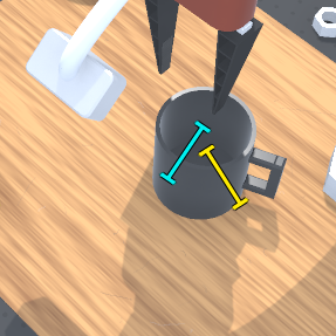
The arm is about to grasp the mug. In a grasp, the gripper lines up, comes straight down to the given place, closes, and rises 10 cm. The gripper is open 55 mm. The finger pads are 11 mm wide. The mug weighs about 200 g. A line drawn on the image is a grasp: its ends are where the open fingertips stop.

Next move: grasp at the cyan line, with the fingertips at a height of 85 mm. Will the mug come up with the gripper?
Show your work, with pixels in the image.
Open fingertips: [167, 178] and [202, 126]
Way in: clear.
Between the pads: nothing. They close 6 mm short of it.
Answer: No
